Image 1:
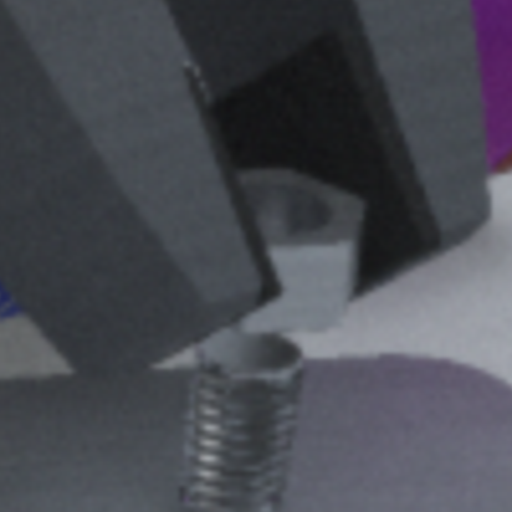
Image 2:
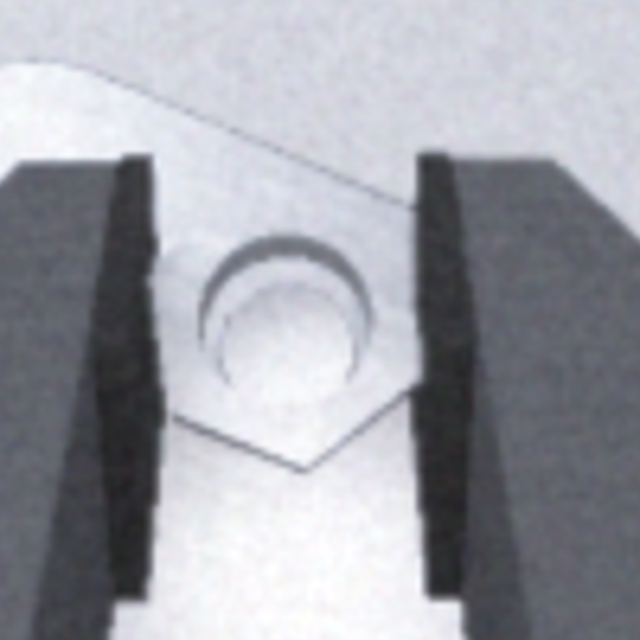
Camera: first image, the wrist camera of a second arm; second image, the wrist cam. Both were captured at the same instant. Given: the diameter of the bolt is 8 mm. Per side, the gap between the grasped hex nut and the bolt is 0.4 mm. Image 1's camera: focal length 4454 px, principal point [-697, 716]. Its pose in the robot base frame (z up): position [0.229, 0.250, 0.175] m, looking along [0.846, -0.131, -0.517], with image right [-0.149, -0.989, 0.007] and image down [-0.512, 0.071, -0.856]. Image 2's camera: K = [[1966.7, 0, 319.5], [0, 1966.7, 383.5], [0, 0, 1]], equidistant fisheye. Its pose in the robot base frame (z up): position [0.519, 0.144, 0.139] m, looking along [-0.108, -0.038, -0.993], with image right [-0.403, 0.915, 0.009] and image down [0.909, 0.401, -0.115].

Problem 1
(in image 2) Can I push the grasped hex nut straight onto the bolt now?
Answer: Yes. It's lined up and straight, so guide it straight on.

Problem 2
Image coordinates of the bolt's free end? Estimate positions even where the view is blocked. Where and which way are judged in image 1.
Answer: [251, 350]

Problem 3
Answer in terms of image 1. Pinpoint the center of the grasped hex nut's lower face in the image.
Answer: [258, 294]

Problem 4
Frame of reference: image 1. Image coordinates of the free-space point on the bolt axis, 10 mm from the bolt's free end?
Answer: [267, 224]

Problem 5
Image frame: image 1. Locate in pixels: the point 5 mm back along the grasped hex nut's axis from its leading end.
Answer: [266, 231]

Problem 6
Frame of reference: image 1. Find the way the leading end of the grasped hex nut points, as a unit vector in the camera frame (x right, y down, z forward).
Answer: [-0.01, 0.85, 0.52]

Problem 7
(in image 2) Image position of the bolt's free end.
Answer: [286, 350]

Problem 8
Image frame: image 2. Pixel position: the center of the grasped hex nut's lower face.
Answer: [286, 339]

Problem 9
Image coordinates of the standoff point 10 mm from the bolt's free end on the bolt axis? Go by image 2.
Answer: [285, 324]

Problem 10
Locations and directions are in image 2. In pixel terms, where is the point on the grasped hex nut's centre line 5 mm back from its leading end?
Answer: [285, 325]

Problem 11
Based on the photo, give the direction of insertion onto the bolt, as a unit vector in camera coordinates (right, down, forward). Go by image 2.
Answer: [-0.01, 0.11, 0.99]

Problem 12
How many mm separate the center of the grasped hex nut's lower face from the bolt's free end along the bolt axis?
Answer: 4 mm

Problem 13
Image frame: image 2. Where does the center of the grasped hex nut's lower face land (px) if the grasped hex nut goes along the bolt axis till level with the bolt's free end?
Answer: [286, 350]

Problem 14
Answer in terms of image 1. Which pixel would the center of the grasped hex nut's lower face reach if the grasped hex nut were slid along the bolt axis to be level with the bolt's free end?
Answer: [250, 349]
